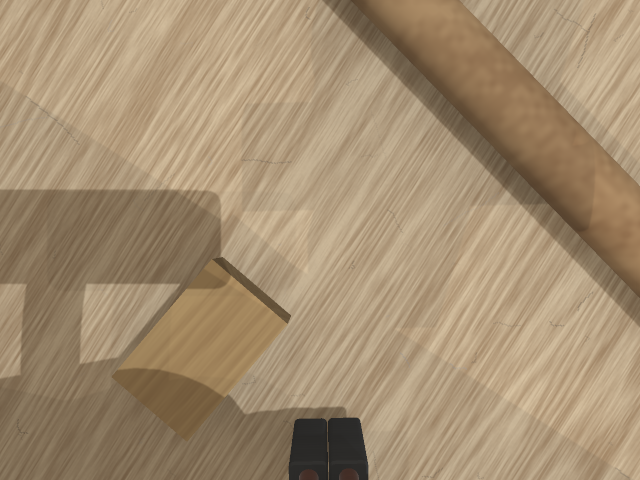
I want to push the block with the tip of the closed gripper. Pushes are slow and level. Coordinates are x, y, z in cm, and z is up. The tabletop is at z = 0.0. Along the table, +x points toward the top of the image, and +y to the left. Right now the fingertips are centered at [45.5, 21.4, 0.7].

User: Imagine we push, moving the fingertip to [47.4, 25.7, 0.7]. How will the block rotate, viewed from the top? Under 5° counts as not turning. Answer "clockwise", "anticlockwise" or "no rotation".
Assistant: clockwise
